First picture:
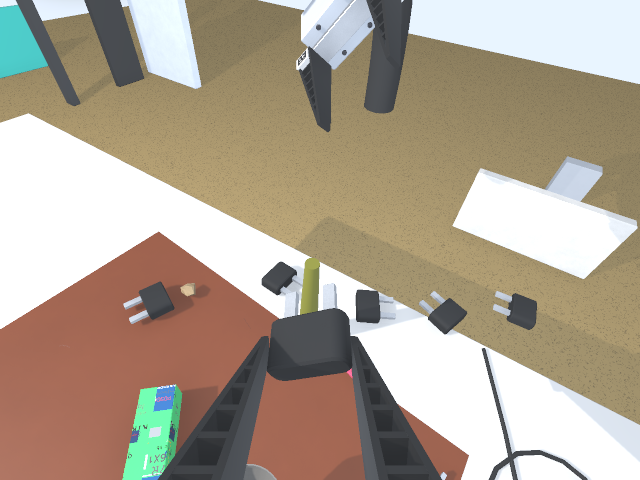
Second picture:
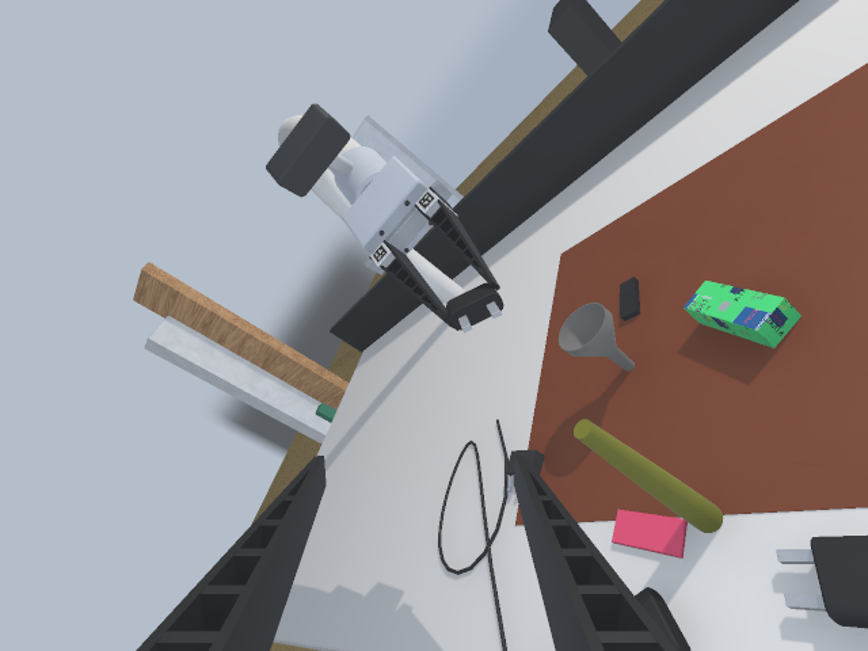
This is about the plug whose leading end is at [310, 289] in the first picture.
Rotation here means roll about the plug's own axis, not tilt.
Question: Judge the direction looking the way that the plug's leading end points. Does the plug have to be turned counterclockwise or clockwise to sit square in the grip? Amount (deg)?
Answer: 22° clockwise

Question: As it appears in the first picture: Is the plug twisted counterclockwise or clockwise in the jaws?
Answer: counterclockwise

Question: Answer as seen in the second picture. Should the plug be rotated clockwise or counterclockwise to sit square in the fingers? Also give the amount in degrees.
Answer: 22° counterclockwise

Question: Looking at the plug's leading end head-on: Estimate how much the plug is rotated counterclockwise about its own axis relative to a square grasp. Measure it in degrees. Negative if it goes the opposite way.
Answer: -22
